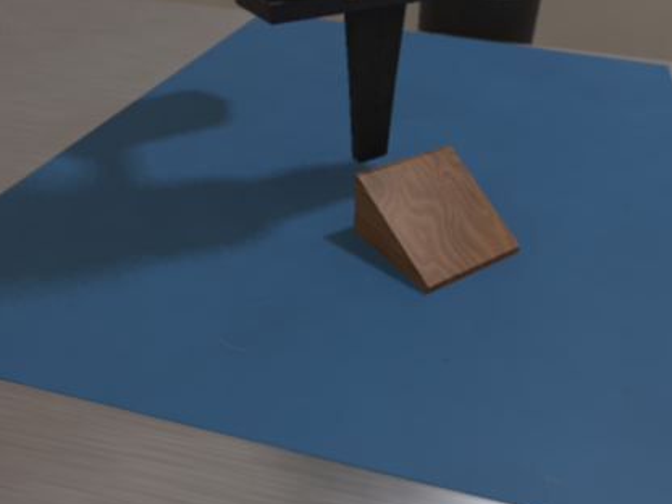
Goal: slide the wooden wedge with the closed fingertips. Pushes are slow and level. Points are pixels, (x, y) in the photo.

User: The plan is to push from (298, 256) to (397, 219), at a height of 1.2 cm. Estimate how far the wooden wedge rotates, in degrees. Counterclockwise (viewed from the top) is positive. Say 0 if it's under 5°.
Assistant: 0

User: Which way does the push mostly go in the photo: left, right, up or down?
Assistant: right
